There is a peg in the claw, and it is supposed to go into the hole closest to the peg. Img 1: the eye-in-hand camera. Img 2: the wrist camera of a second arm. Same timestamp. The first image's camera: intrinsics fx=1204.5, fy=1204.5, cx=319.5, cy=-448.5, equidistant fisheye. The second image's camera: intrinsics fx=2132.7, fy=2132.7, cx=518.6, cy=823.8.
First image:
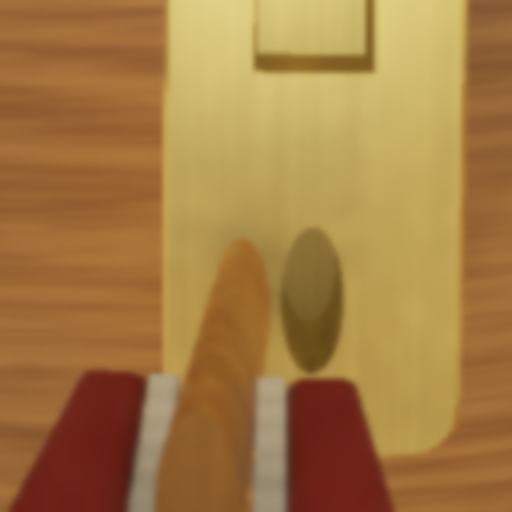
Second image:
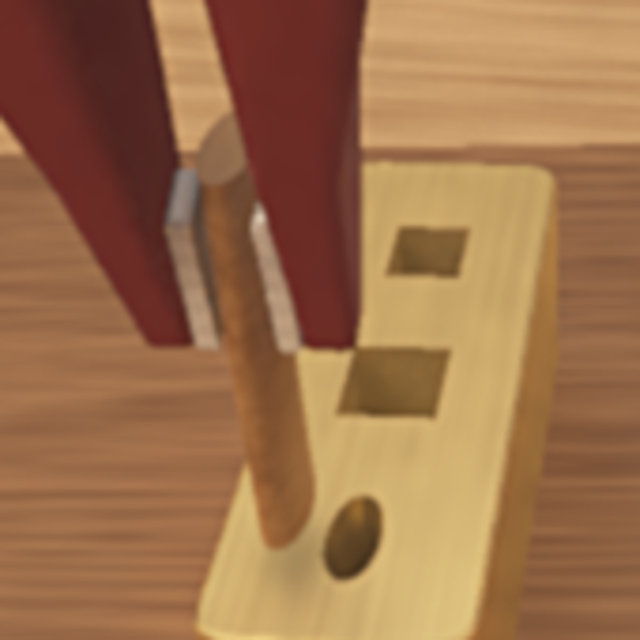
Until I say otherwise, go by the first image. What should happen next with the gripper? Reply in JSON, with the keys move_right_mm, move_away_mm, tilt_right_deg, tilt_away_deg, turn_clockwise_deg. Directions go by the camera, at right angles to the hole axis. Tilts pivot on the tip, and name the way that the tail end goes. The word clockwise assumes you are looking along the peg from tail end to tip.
{"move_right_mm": 5.7, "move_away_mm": -0.1, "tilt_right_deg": 2, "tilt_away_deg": -2, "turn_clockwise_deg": 0}

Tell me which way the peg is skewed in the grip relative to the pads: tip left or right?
right

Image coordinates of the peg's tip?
(241, 311)

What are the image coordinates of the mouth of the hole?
(312, 301)

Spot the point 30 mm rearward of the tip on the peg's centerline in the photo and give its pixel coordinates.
(205, 477)

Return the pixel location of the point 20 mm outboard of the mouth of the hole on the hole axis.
(318, 388)

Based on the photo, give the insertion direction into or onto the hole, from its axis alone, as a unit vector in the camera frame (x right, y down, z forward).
[-0.03, 0.30, 0.95]

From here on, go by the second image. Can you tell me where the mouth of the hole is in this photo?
(353, 537)

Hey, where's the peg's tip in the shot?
(288, 506)

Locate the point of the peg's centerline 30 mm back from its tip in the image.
(237, 196)

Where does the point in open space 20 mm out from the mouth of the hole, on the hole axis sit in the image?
(335, 339)

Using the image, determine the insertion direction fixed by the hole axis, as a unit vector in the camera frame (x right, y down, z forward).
[0.02, 0.73, 0.68]

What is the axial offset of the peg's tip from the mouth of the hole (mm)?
3.1 mm

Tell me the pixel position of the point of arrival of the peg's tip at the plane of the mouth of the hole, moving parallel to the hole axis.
(291, 534)

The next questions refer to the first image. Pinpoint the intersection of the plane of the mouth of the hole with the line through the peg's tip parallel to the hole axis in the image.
(242, 300)

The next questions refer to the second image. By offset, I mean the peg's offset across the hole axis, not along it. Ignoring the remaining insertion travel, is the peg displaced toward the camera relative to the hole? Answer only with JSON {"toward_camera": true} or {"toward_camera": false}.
{"toward_camera": false}
